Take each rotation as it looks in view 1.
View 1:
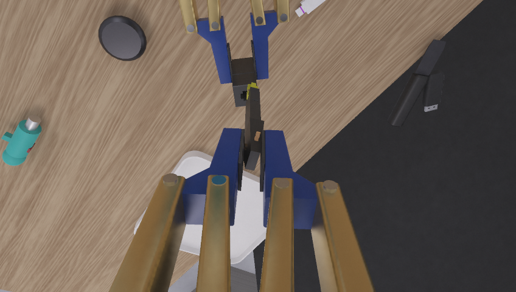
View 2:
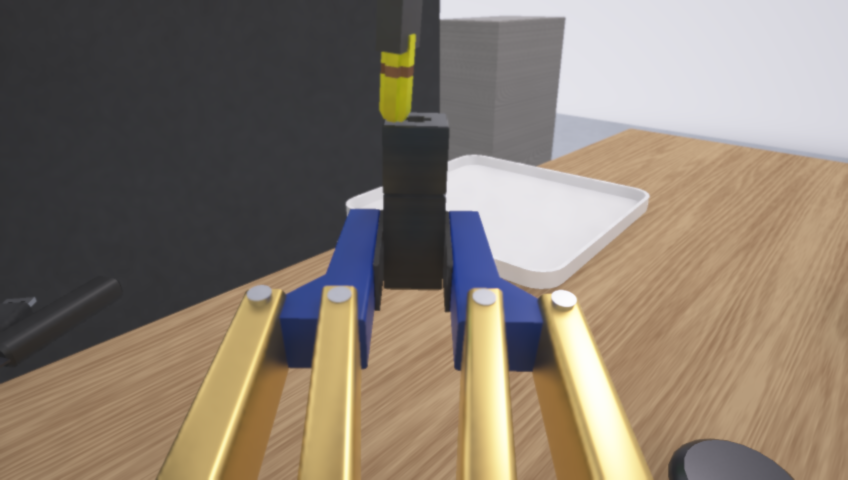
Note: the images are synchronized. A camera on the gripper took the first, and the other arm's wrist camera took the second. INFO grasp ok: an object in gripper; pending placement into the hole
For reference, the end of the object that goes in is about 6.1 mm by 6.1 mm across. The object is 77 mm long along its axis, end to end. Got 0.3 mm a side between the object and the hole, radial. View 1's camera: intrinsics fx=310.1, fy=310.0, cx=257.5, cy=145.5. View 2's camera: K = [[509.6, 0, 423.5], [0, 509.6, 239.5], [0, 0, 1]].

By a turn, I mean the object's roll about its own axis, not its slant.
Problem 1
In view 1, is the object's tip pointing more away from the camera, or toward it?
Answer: Away
